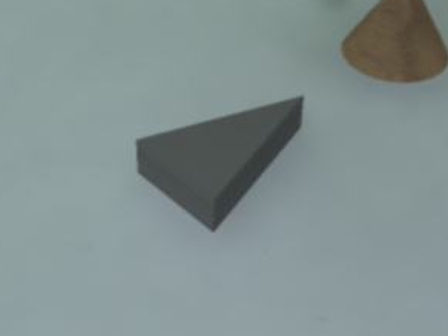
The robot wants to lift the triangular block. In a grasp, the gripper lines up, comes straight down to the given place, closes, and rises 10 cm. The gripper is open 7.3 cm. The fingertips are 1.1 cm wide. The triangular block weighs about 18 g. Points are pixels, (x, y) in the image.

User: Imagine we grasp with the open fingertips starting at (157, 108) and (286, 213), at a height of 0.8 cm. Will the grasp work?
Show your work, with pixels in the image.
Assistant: Way in: clear.
The fingers overlap it by 0.7 cm from their tips.
Width at the pads: 3.1 cm
Once gripped, the pads press on it about 20° from head-on.
Weight: about 18 g
Center of mass: (219, 159), 0.0 cm horizontally from the middle of where it's gripped
The pads can hold that.
Answer: Yes
